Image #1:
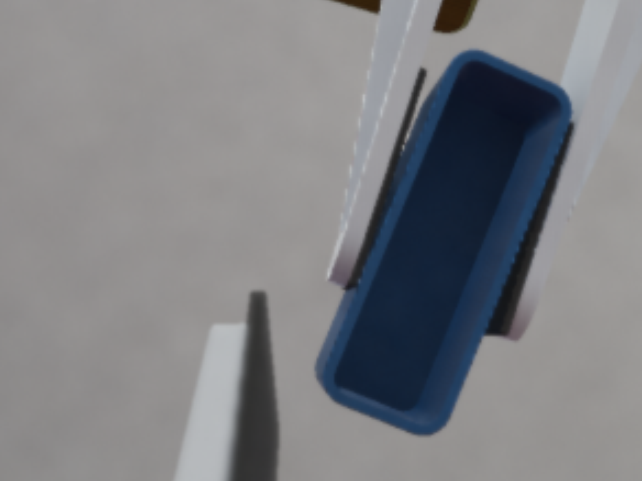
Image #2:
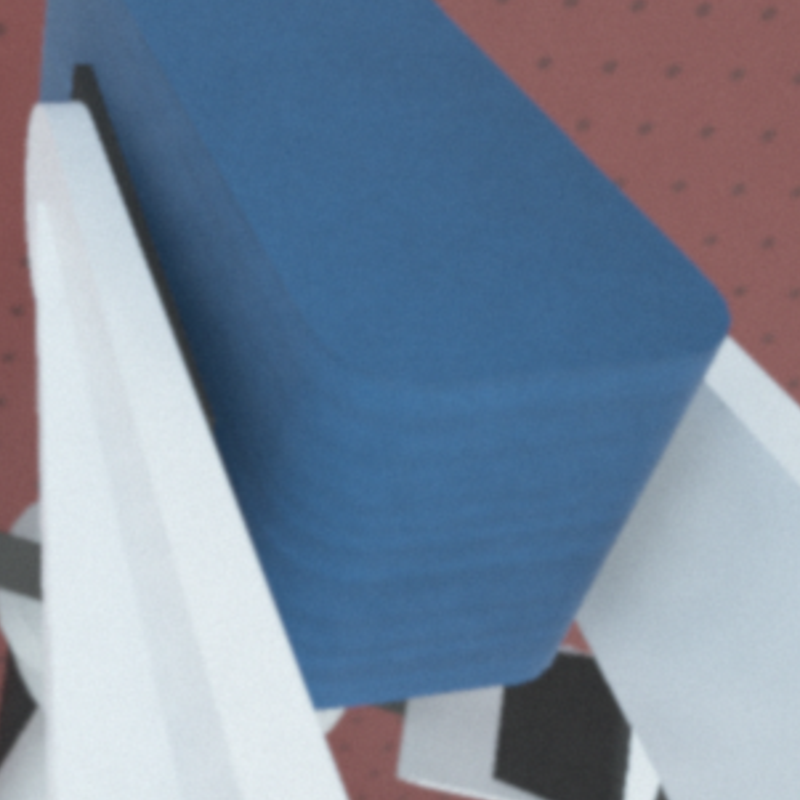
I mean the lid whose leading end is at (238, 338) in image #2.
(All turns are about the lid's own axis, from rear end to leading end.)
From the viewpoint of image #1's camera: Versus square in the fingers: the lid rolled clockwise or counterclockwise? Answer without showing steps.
Clockwise

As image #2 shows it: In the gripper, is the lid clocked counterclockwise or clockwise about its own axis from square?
Counterclockwise

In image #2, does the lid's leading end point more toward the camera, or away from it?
Away

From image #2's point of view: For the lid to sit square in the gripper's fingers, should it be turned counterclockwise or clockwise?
Clockwise

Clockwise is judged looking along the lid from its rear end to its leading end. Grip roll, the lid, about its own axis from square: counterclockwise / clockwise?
Counterclockwise
